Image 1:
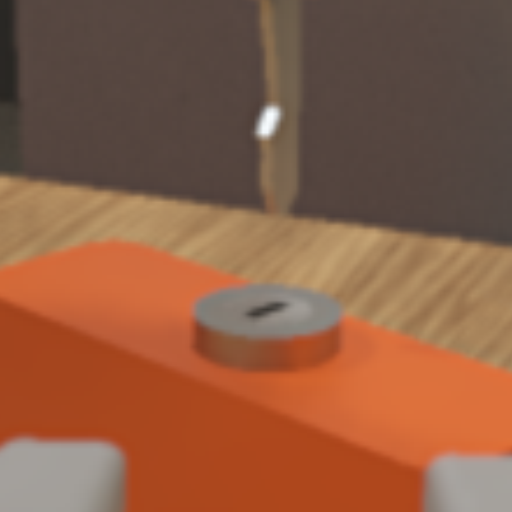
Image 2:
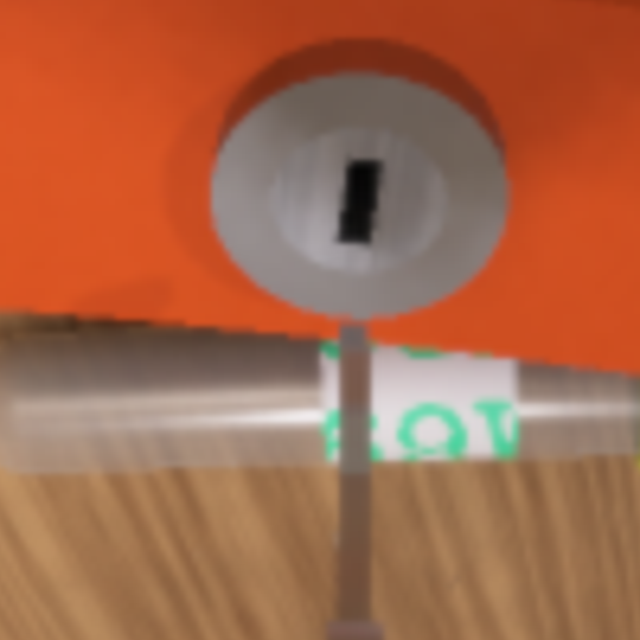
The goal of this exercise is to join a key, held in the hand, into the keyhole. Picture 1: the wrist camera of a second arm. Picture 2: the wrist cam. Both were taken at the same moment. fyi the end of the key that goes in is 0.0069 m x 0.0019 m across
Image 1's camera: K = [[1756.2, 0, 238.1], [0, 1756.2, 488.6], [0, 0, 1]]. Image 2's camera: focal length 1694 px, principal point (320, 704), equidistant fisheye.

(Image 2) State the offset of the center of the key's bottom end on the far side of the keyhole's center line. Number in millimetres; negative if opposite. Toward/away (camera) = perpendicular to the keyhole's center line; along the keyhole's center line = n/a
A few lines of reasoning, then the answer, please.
Image 2: tip at (354, 334), keyhole at (359, 202)
Image 1: tip at (277, 214), keyhole at (267, 309)
Let g be the gap along the axis, d the offset away from image 2's camera, and s the offset to the right in image 2
s ≈ -0.1 mm
In image 2 it looks 9.1 mm out along the axis: 0.55 g + 0.83 d = 9.1
In image 1 it looks 13.6 mm out along the axis: 0.94 g + 0.28 d + 0.22 s = 13.6
Solving: g = 14.0 mm, d = 1.7 mm
Answer: 1.7

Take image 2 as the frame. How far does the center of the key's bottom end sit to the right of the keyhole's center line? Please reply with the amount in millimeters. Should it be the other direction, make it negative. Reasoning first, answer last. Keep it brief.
Tip at (354, 334), keyhole at (359, 202)
Gap along the axis ≈ 14.0 mm
Pushed straight in, it lands at (357, 219)
Its miss has a component of 1.9 px left
Scale that way ≈ 13.52 px/mm
Offset = 1.9 / 13.52 = 0.1 mm
Answer: -0.1

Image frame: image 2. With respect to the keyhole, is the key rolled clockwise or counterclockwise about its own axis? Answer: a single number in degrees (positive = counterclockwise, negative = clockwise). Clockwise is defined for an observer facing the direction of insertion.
6
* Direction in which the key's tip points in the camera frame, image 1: [0.00, 0.90, 0.44]
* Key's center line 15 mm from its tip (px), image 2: (353, 485)
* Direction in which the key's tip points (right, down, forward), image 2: [0.02, -0.77, 0.63]
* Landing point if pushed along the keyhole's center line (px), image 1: (275, 307)

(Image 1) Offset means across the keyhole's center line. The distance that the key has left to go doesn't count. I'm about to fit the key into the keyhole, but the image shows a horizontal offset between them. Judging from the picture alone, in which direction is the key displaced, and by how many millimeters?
Right, 1.1 mm.

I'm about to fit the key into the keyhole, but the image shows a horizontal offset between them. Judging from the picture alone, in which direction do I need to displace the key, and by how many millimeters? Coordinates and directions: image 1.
Left, 1.1 mm.

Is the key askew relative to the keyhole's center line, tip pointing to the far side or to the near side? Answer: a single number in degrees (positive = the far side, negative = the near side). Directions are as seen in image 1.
-1
